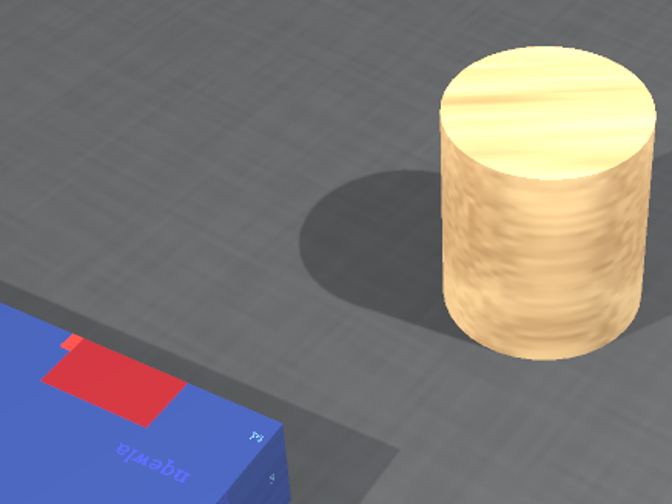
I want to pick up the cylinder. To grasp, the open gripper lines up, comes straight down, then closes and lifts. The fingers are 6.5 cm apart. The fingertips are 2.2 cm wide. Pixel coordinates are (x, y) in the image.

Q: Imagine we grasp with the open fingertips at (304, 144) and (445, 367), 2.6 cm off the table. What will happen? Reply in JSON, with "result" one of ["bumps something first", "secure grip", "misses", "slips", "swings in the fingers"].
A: {"result": "misses"}
